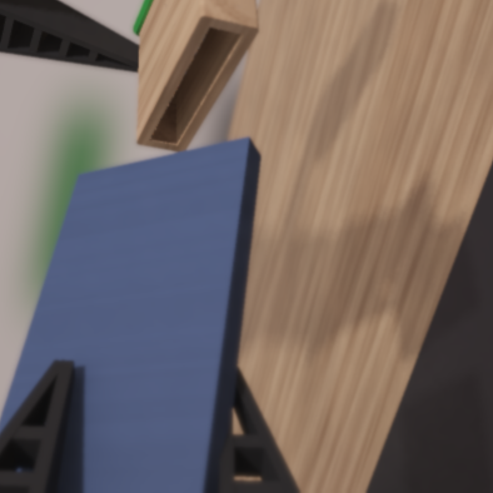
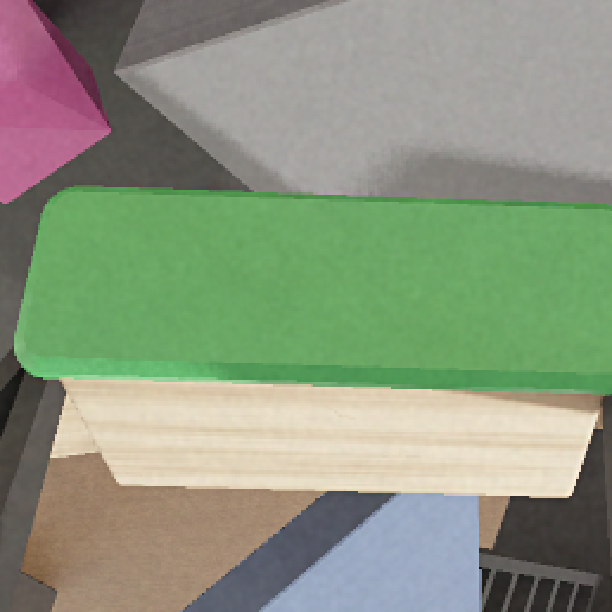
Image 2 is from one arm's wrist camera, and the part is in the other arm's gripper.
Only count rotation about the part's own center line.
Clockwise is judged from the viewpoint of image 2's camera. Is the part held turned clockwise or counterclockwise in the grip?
Clockwise
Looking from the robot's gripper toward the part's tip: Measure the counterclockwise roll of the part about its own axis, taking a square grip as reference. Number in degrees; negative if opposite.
+28
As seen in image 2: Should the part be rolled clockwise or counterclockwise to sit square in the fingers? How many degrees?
Counterclockwise, 28 deg
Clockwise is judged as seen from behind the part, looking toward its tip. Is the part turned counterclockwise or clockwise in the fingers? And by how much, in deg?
Counterclockwise, 28 deg
